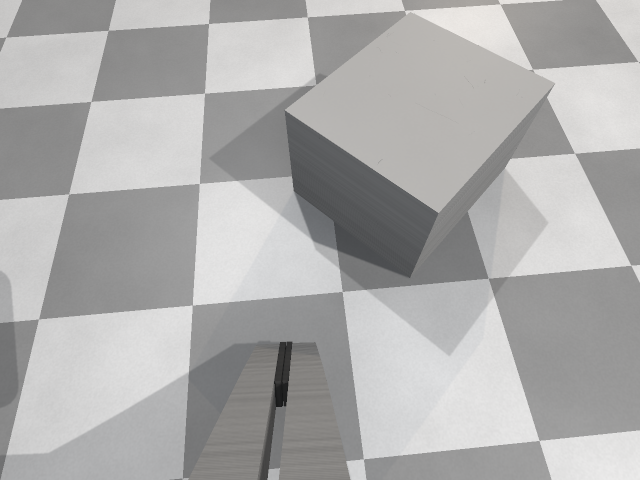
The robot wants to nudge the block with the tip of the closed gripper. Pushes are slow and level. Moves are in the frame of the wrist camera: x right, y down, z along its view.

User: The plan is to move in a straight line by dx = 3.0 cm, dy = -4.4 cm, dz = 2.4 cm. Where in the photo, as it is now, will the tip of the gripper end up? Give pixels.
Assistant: [375, 210]

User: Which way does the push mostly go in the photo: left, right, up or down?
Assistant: up

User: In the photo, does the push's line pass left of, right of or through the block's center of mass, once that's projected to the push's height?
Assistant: Through it

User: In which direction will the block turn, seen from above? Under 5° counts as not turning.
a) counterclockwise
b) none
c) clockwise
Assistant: b
